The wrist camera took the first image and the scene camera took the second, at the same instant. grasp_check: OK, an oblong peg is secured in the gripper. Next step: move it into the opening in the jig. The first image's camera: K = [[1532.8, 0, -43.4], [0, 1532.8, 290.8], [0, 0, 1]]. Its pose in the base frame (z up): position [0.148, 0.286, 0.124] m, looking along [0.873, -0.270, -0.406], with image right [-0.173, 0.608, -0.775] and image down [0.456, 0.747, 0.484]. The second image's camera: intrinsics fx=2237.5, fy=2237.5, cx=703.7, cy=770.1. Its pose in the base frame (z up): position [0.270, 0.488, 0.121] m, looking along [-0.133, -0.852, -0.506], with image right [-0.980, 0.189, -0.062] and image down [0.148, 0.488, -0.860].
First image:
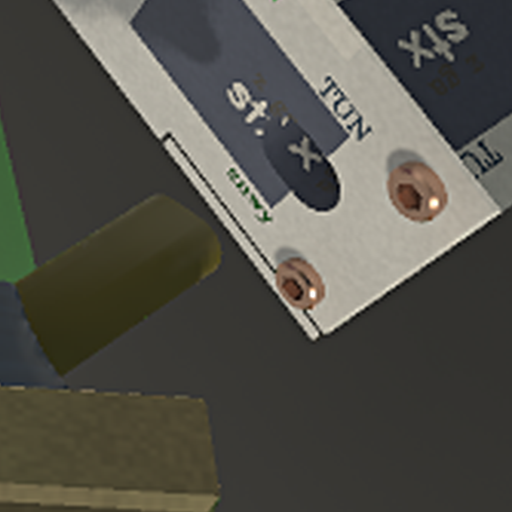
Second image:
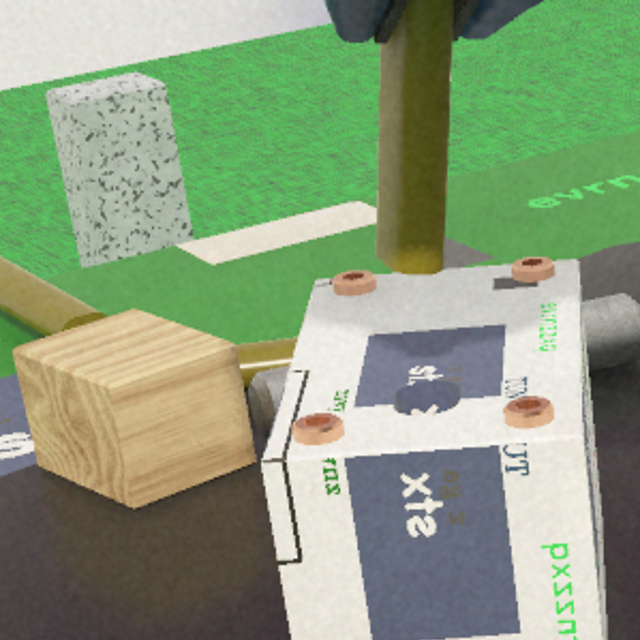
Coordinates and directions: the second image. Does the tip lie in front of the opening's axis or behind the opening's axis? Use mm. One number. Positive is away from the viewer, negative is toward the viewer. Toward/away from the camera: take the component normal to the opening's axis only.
1
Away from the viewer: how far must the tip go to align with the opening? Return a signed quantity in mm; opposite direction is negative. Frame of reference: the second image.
-1
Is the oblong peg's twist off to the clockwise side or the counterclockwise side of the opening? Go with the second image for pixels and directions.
counterclockwise
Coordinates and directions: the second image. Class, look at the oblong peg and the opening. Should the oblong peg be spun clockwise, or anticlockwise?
clockwise
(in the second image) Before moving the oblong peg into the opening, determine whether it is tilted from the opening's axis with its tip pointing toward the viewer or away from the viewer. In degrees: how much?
2° away
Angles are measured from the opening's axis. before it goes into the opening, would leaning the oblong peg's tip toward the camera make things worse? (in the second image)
no
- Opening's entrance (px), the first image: (300, 164)
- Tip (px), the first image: (181, 234)
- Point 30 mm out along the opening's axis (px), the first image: (58, 323)
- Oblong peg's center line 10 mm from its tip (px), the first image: (107, 283)
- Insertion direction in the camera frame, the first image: [0.78, -0.48, 0.41]
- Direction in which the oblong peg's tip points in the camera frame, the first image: [0.71, -0.44, 0.55]
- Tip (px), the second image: (409, 260)
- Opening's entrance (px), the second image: (427, 397)
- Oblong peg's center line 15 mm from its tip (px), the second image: (414, 116)
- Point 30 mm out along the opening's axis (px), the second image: (390, 116)
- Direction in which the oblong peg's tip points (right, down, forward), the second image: [-0.10, 0.85, 0.52]
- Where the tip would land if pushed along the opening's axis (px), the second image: (427, 395)
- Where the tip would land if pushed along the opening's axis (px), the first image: (296, 159)
